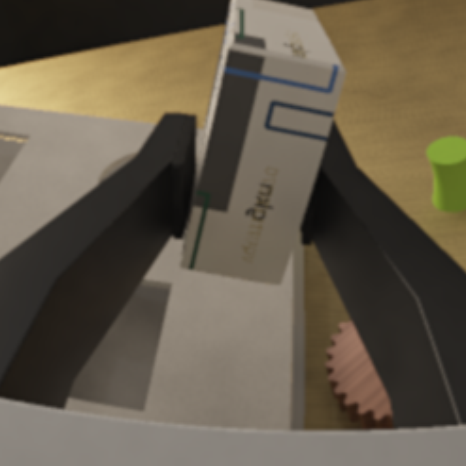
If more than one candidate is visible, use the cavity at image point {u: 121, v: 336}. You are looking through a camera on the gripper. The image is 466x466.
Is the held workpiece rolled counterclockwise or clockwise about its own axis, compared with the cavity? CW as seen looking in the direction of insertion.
Counterclockwise
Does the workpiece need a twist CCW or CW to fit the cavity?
It needs a 2° twist CW.
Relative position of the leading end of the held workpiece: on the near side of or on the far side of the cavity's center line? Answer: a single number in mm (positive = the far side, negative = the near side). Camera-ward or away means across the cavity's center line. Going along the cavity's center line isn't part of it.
-2.8
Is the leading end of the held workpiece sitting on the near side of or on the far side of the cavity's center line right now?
Near side
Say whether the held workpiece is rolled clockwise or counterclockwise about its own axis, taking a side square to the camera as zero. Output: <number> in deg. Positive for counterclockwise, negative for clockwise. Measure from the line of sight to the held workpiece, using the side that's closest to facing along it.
7
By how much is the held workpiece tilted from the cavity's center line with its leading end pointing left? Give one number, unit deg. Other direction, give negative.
8
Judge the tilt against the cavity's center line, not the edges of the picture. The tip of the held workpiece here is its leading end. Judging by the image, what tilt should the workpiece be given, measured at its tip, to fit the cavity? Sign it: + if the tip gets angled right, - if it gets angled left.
8°
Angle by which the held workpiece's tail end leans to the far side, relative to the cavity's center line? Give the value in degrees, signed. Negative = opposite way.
8
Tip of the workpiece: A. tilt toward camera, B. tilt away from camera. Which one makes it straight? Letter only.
B
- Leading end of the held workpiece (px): (232, 218)
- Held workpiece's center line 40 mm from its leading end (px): (277, 33)
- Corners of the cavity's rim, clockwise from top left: (104, 273), (172, 283), (143, 411), (61, 396)
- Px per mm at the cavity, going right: 3.9
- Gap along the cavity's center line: 44.6 mm
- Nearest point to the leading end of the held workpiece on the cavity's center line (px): (114, 205)
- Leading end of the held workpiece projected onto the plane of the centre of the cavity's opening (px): (216, 348)
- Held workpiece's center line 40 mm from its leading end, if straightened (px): (250, 40)
